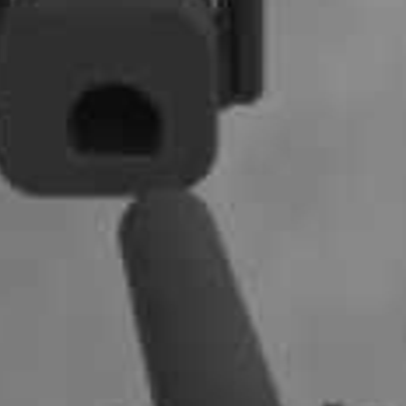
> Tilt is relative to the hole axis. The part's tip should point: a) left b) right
b
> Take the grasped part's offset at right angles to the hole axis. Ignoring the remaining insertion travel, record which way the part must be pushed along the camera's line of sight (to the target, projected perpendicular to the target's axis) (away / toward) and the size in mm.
Toward, 9.1 mm
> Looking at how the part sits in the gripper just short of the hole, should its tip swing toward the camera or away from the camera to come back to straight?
Its tip should swing 3° away from the camera.
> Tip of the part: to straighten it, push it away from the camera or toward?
Away
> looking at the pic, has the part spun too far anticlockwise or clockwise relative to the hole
anticlockwise
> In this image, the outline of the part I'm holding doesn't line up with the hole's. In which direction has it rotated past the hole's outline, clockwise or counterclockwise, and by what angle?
Counterclockwise, 20°.
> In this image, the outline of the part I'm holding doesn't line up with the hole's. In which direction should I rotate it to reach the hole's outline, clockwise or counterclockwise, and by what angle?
Clockwise, 20°.
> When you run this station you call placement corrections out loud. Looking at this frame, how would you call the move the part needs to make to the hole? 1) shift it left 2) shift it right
1
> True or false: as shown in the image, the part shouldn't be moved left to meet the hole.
False
